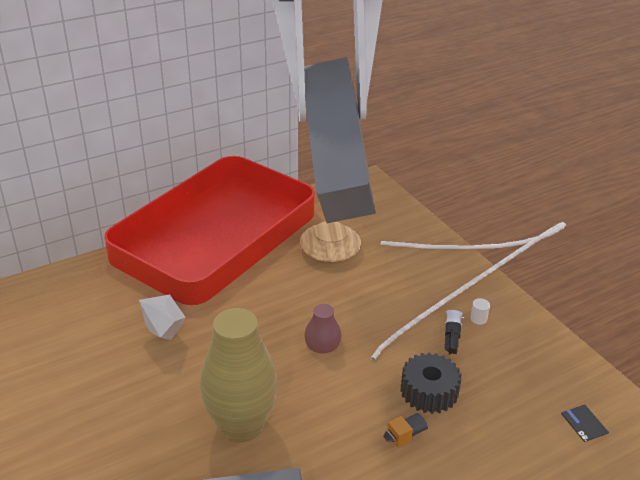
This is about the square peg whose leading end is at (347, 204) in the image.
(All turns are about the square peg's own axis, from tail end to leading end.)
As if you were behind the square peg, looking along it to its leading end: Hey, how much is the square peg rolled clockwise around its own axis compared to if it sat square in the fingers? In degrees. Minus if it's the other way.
+14
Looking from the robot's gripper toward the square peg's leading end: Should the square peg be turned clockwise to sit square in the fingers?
No
